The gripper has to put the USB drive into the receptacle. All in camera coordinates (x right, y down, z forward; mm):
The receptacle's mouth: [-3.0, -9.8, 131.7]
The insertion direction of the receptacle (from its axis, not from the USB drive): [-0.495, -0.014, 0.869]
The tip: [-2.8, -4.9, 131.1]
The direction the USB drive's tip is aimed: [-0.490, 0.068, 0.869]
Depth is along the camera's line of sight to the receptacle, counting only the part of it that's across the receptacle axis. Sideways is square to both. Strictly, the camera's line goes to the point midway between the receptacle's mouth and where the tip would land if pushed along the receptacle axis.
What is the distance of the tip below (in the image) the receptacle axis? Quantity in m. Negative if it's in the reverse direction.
+0.0049
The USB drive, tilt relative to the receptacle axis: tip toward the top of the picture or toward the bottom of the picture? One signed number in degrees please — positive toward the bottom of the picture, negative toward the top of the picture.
+5
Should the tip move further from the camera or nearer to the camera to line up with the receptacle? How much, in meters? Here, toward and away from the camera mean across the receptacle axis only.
further, 0.0005 m
